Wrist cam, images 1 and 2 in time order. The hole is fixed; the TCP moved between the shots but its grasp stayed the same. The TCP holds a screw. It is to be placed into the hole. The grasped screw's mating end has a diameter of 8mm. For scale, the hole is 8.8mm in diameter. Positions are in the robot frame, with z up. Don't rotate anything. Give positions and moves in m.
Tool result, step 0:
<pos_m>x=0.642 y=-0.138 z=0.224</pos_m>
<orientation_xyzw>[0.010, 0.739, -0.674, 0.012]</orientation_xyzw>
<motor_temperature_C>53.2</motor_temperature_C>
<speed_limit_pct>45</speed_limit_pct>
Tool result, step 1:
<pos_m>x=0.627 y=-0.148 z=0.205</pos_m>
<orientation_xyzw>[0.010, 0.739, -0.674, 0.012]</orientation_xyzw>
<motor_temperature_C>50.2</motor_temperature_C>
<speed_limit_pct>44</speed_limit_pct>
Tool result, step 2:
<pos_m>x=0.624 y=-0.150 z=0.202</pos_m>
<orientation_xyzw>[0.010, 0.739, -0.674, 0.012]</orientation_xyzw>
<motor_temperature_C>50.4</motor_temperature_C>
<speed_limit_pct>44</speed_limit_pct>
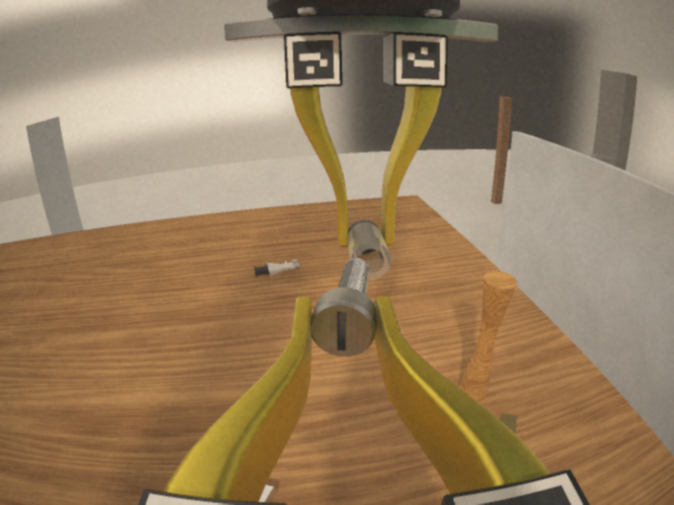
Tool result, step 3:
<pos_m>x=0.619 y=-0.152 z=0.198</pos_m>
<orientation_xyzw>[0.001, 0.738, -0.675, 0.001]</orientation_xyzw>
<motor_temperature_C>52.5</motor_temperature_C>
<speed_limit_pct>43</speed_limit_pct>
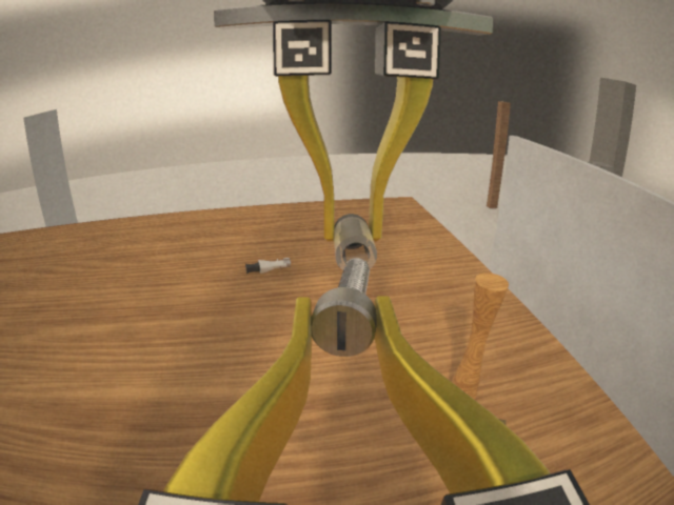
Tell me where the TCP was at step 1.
x=0.627 y=-0.148 z=0.205

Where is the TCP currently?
x=0.619 y=-0.152 z=0.198
